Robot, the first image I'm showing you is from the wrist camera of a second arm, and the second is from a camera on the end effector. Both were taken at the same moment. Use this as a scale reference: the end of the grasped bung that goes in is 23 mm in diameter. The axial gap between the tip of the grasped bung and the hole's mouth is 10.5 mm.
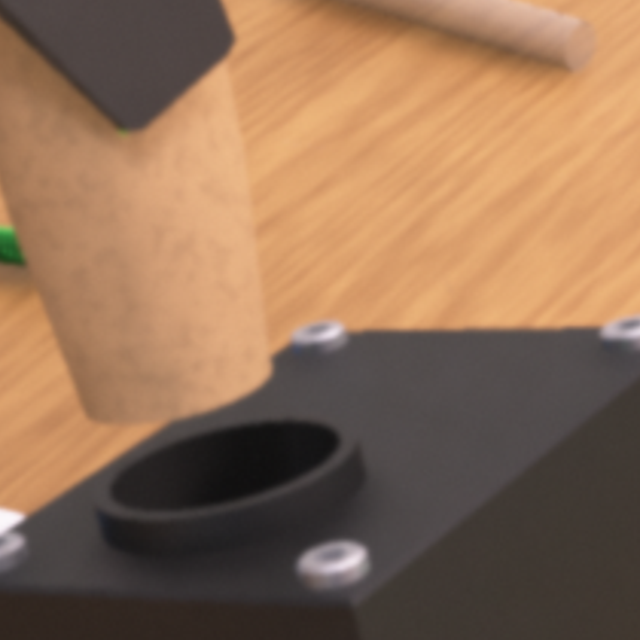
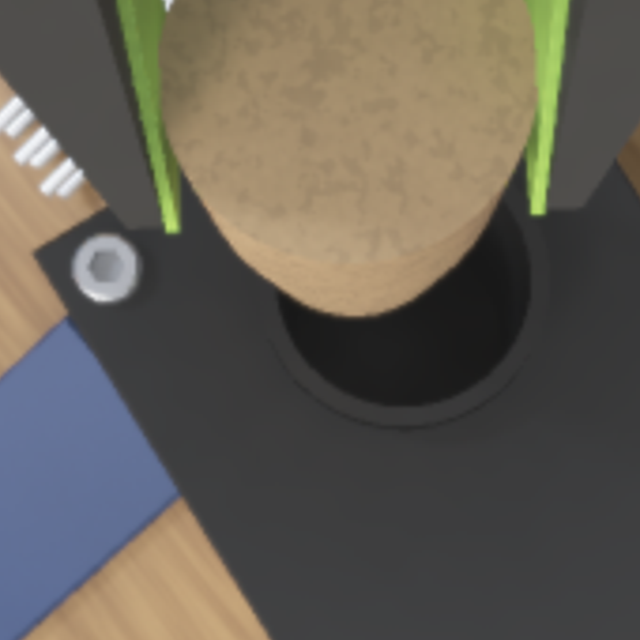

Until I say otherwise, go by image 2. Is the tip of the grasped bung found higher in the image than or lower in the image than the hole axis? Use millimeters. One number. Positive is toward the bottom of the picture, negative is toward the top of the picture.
-4
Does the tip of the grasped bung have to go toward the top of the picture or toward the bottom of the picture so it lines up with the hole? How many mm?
4 mm down
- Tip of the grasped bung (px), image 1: (177, 389)
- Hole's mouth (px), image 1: (224, 464)
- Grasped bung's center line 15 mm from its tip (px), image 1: (141, 242)
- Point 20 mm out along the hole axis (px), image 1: (178, 275)
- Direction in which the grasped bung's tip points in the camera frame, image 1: [0.20, 0.92, 0.33]
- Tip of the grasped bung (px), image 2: (354, 209)
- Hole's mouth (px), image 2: (403, 279)
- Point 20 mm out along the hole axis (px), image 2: (407, 237)
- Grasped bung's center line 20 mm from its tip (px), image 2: (351, 154)
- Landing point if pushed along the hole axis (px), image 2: (355, 233)
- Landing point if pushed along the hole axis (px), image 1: (202, 488)
